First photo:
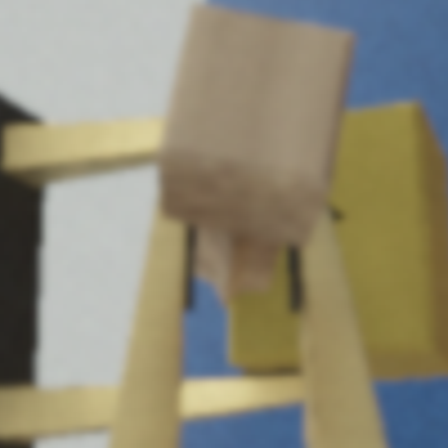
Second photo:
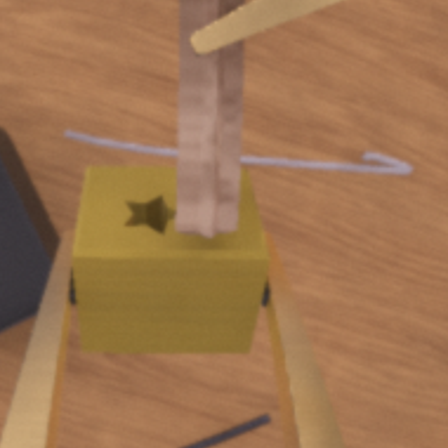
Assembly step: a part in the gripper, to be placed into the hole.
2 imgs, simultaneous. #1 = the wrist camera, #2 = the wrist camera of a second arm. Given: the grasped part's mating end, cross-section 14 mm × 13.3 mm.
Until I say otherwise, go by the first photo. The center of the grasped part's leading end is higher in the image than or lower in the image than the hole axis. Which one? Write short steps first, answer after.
Tip at (231,271), hole at (301,208)
Gap along the axis ≈ 4.6 mm
Pushed straight in, it lands at (240,277)
Its miss has a component of 61.3 px toward the bottom of the picture
Scale that way ≈ 5.27 px/mm
Offset = 61.3 / 5.27 = 11.6 mm
Answer: lower

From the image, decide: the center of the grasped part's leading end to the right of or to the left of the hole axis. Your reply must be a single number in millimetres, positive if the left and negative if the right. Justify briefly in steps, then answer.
Tip at (231,271), hole at (301,208)
Gap along the axis ≈ 4.6 mm
Pushed straight in, it lands at (240,277)
Its miss has a component of 63.8 px to the left
Scale that way ≈ 5.23 px/mm
Offset = 63.8 / 5.23 = 12.2 mm
Answer: 12.2

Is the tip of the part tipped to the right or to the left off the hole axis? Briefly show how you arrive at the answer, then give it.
Tip at (231,271)
50 mm back along its center line: (245,182)
If it were straight, that would be at (109,191)
The difference has a component of 127.4 px to the right
At about 6.86 px/mm, that's 127.4 / 6.86 = 18.6 mm
Its rear end leans asin(18.6 / 50) = 22° that way, so its tip points to the left
Answer: left

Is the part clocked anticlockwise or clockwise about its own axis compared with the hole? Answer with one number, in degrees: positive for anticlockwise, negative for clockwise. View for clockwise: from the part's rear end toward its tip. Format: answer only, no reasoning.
-12
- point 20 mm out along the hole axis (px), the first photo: (268,175)
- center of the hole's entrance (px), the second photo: (152,213)
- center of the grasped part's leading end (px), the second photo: (204,231)
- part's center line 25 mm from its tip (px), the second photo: (208,120)
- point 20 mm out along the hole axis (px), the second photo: (153,144)
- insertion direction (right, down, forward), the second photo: [0.00, 0.78, 0.63]
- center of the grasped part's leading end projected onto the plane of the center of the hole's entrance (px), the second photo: (203,246)

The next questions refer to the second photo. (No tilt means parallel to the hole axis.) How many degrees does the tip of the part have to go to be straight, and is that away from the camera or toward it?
22°, away from the camera

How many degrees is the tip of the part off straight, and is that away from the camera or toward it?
22°, toward the camera
